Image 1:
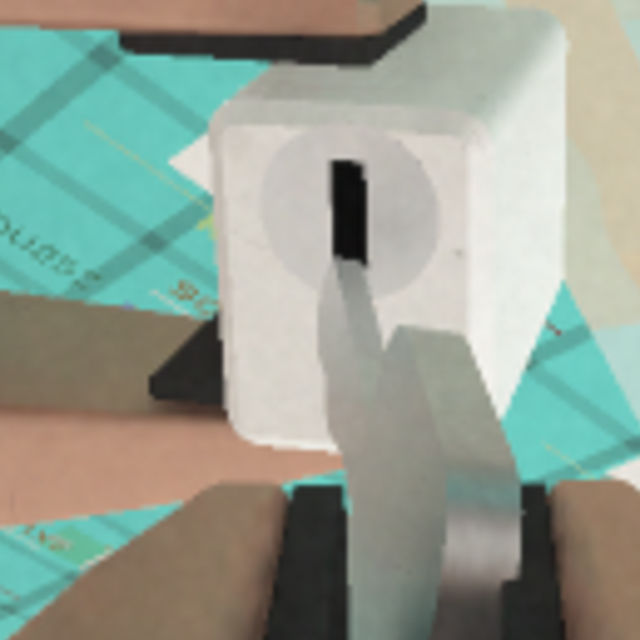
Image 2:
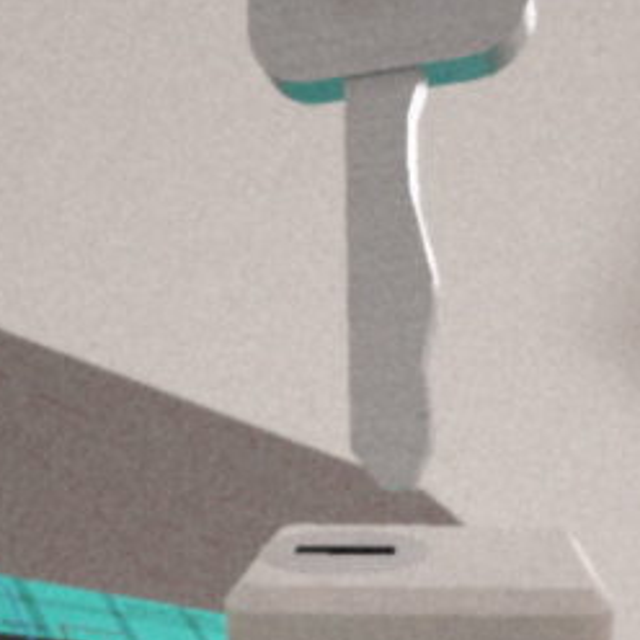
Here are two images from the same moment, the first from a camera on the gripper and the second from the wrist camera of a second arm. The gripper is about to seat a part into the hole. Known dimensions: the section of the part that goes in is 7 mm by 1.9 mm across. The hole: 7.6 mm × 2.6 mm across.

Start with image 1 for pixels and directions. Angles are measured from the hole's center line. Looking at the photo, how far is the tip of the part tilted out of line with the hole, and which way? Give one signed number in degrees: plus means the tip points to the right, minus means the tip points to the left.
-20°

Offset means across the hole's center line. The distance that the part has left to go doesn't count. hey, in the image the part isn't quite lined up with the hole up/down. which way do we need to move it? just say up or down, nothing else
up

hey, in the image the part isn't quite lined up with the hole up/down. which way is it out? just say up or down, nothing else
down

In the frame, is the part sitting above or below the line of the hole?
Below

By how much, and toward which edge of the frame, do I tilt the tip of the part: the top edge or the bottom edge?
2° toward the top edge

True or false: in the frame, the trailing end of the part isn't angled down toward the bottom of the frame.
True

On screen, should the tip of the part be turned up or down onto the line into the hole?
up

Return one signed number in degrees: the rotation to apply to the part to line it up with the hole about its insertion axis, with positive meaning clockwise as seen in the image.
-13

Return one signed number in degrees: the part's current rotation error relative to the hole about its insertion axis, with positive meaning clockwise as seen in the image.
13
